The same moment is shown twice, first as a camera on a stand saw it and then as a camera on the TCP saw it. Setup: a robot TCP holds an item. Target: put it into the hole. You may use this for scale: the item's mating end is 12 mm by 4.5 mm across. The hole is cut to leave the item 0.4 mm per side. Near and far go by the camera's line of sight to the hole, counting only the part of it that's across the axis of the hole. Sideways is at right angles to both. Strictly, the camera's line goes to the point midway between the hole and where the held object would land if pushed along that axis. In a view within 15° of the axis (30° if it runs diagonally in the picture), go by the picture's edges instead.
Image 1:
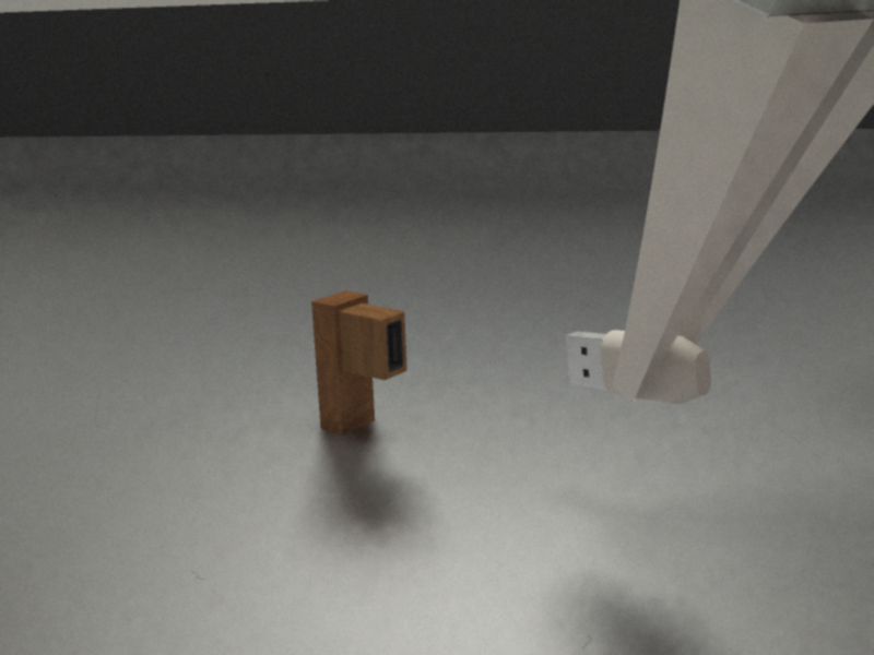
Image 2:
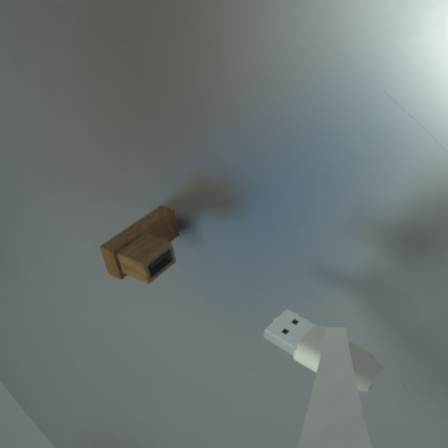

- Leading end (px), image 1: (573, 357)
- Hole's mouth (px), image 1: (394, 345)
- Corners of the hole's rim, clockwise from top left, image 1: (387, 325), (400, 321), (402, 365), (389, 370)
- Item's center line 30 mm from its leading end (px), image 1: (677, 370)
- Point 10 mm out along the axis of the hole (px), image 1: (423, 352)
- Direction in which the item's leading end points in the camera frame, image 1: [-0.66, -0.07, 0.75]
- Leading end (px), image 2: (275, 322)
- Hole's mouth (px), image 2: (160, 263)
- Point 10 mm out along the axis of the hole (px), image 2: (178, 270)
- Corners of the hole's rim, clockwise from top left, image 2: (148, 266), (169, 249), (172, 260), (151, 277)
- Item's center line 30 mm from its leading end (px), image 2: (356, 368)
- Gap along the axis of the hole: 57 mm
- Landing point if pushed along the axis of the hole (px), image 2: (148, 274)
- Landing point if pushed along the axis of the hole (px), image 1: (392, 321)
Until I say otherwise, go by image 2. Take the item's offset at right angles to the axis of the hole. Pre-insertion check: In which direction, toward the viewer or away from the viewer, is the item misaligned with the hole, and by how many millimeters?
Toward the viewer, 4 mm
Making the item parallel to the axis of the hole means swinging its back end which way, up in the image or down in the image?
Up
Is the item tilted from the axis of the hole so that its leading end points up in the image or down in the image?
Up
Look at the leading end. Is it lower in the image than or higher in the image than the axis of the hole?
Lower
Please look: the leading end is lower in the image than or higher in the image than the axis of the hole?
Lower
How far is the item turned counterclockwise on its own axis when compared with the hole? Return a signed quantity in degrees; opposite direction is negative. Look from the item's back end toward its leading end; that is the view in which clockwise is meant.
-1
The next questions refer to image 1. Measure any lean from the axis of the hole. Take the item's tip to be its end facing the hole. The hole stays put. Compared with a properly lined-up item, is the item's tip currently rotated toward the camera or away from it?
The tip is rotated 11° away from the camera.
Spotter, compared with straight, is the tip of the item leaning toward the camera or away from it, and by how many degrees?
Away from the camera, 11°
